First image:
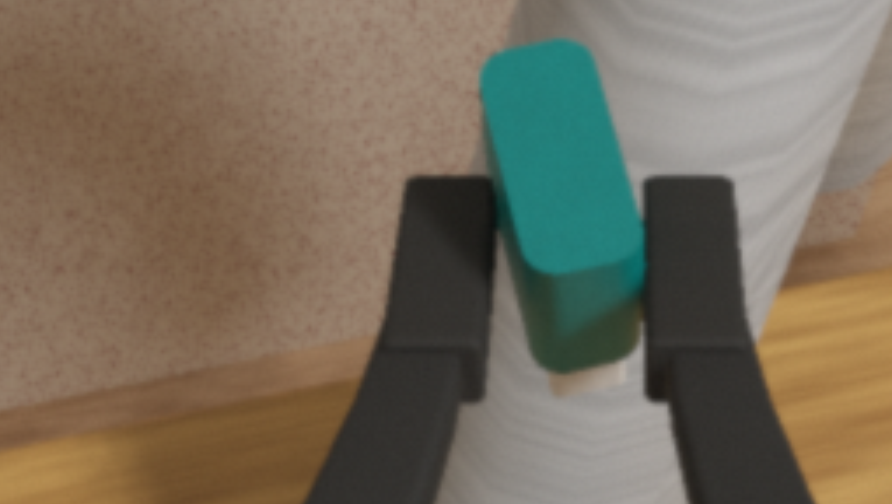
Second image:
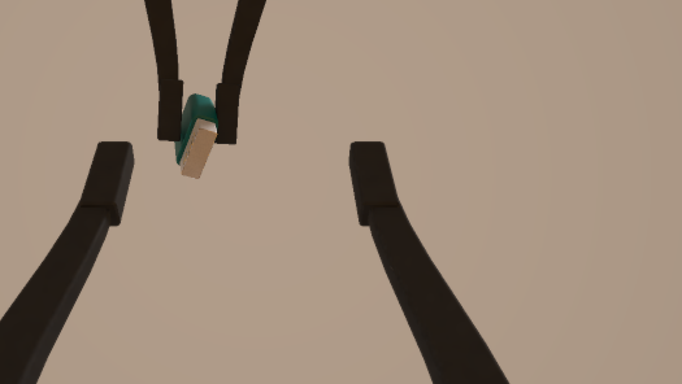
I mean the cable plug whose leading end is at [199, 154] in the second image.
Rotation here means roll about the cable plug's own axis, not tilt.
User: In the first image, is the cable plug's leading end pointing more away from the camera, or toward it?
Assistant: away
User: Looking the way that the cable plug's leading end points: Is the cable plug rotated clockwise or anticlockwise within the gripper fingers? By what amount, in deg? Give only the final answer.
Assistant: anticlockwise, 14 degrees
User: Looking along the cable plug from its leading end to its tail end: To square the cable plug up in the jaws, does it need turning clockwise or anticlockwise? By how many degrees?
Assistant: anticlockwise, 14 degrees
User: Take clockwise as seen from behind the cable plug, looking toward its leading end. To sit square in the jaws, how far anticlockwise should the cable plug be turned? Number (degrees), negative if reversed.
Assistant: -14
